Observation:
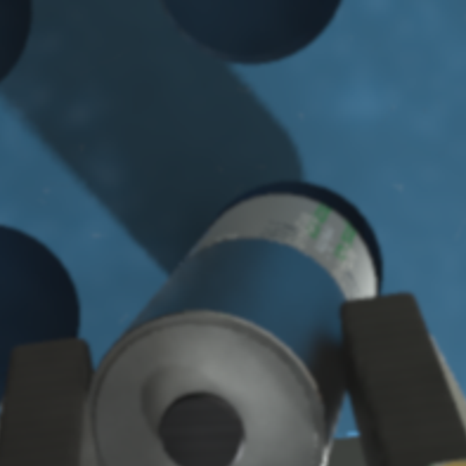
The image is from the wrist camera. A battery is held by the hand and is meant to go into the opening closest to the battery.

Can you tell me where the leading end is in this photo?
(283, 282)

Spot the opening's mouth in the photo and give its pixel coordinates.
(290, 273)

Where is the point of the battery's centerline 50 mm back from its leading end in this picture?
(203, 431)

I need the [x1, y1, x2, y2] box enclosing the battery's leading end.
[195, 194, 374, 368]

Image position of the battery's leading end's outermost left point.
(195, 277)

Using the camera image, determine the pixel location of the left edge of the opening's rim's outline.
(195, 275)

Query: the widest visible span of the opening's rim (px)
188 px

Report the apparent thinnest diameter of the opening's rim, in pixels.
181 px

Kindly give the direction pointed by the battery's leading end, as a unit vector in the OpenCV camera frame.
[0.18, -0.22, 0.96]

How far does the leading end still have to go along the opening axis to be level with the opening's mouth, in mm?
Unclear when looking along the axis: roughly 0 to 12 mm. A look from the side would settle it.

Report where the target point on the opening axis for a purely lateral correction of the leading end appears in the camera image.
(292, 281)

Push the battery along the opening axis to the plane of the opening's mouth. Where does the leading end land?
(281, 275)

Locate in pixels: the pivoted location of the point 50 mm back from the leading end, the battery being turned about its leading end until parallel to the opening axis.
(318, 403)

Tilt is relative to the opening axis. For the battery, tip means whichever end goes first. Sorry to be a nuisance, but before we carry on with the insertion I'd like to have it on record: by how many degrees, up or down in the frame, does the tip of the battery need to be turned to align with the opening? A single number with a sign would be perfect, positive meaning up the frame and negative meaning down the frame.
-4°

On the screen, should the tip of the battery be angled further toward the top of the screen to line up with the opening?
No

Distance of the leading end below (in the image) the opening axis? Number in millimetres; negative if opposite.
+0.2

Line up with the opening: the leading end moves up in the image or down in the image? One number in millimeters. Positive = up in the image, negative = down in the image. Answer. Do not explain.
+0.2

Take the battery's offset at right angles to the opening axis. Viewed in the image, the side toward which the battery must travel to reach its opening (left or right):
Right

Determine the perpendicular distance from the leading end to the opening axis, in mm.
1.2 mm
